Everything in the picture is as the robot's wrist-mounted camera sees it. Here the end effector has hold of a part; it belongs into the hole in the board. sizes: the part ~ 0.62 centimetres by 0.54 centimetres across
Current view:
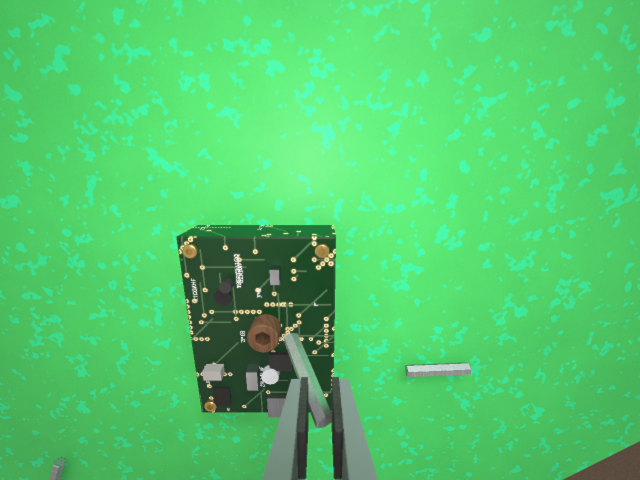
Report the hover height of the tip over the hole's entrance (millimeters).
1.4 mm

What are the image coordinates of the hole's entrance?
(262, 339)

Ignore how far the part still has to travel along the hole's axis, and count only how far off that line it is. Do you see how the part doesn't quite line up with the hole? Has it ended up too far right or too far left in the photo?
It's ended up too far right.

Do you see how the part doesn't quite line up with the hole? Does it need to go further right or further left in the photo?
It needs to go further left.

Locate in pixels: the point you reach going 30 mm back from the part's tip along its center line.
(320, 412)

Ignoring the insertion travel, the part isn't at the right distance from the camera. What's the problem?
It's too close to the camera.

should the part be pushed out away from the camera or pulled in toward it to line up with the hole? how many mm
pushed out away from the camera, 4.7 mm

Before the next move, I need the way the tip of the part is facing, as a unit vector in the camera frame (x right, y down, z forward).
[-0.39, -0.52, 0.76]

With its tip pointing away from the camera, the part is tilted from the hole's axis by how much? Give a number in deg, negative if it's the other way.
-12

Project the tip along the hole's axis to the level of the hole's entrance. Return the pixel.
(291, 335)

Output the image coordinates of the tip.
(290, 337)

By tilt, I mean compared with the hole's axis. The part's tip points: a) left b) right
a

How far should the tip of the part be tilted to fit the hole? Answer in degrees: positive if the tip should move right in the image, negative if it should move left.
+27°

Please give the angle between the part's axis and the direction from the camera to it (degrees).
54°

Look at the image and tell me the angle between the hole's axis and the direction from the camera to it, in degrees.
37°

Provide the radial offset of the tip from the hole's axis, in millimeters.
11.5 mm
